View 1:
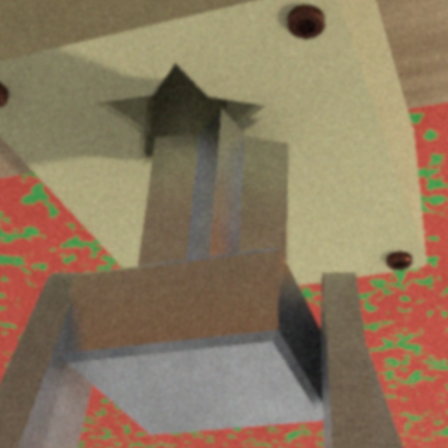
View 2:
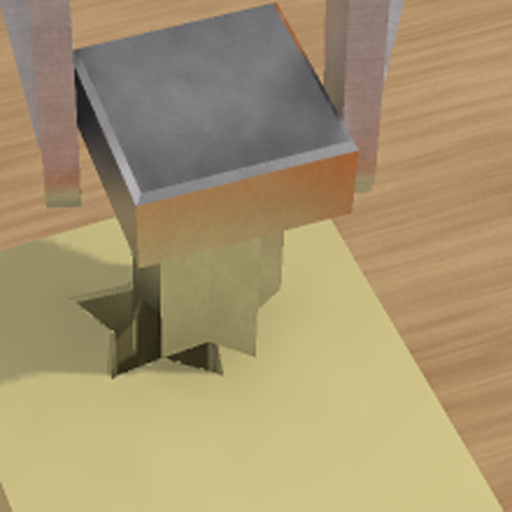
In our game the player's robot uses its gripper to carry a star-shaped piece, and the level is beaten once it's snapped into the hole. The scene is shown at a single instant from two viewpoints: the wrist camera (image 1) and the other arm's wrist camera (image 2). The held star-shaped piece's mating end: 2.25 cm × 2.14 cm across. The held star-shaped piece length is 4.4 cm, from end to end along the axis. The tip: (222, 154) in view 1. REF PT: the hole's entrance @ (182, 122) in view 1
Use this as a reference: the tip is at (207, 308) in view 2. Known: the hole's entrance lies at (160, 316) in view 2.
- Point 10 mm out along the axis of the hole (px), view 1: (177, 168)
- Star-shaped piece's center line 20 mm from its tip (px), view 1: (214, 252)
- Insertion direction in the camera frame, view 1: [0.01, -0.82, 0.57]
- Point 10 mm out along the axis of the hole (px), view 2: (160, 273)
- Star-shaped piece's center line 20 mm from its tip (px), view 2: (208, 217)
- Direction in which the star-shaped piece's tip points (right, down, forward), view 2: [0.01, 0.57, 0.82]
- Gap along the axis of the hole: 4.6 mm
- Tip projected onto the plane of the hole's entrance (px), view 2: (207, 327)
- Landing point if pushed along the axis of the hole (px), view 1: (224, 133)
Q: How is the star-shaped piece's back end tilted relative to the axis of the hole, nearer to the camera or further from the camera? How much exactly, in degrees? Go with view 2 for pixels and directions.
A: 0 deg
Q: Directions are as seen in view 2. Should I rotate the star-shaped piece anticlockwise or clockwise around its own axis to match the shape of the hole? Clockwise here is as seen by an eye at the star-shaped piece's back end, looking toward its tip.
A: Anticlockwise
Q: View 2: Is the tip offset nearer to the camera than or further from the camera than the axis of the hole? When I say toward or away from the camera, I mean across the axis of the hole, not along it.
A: Nearer
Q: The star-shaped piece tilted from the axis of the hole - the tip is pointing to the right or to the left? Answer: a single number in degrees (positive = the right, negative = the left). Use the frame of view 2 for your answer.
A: 0
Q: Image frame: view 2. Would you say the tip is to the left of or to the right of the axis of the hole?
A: Right
